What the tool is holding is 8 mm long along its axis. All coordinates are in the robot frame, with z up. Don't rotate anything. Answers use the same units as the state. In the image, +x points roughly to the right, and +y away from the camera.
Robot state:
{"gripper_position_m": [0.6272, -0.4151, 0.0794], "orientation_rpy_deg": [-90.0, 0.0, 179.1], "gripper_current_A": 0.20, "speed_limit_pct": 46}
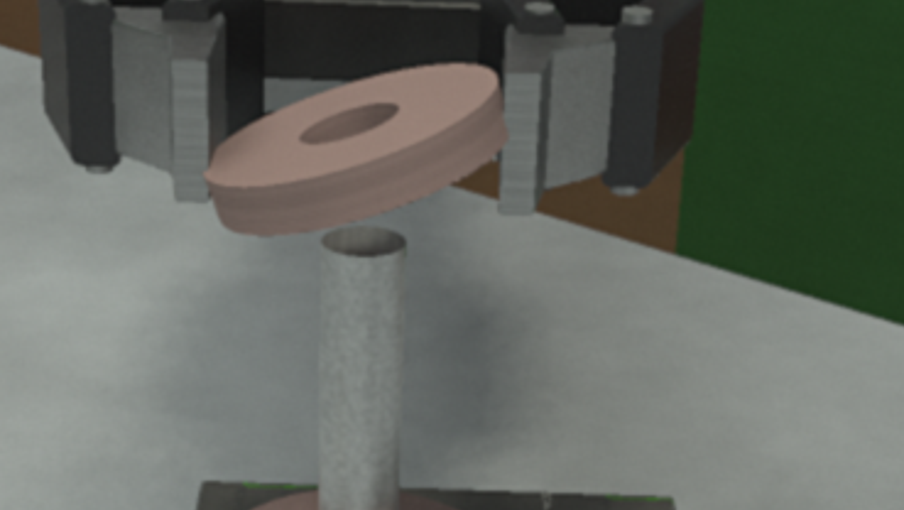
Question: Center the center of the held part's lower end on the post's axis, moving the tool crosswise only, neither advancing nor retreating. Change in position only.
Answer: [0.0001, -0.0006, 0.0000]
